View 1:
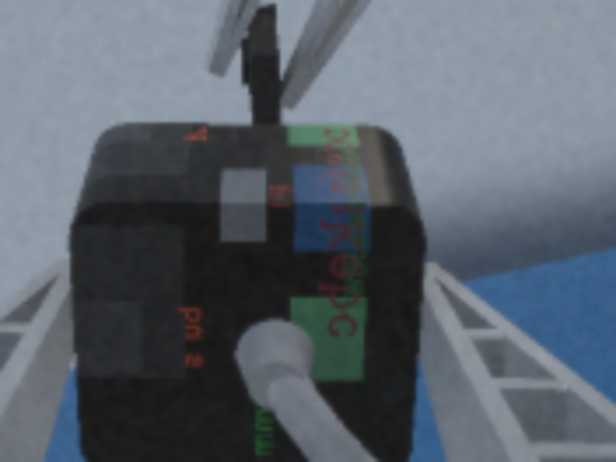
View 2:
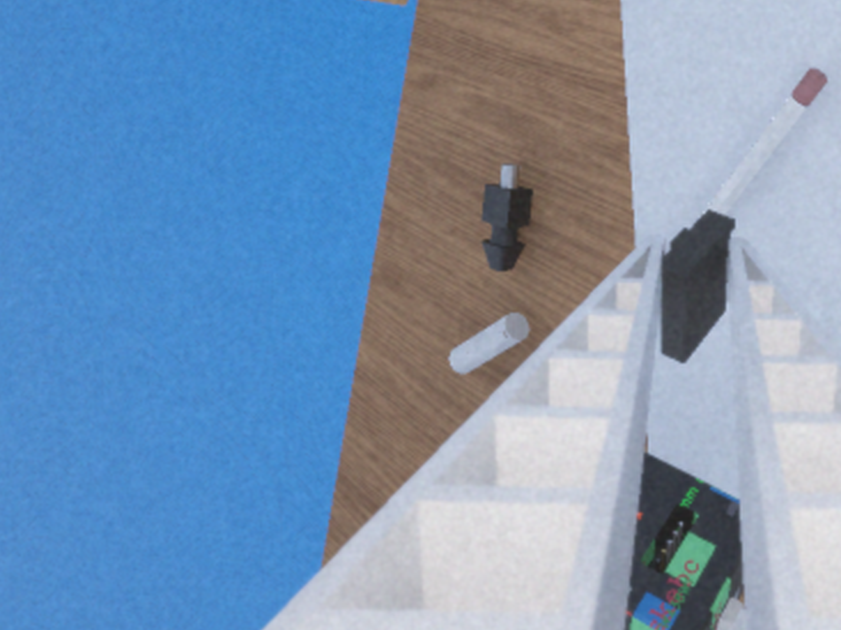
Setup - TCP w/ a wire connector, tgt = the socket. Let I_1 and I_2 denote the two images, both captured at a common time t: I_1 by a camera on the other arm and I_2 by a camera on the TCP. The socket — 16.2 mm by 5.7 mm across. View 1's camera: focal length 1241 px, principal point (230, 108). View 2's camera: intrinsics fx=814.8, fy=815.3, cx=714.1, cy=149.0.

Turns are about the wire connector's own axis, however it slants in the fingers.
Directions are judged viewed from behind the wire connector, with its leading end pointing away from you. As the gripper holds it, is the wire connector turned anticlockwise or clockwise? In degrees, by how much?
29.4° clockwise
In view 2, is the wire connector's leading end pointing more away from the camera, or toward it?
away
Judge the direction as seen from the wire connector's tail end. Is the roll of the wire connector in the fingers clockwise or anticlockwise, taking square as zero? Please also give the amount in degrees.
29.4° clockwise
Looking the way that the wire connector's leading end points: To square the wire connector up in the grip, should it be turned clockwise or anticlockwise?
anticlockwise
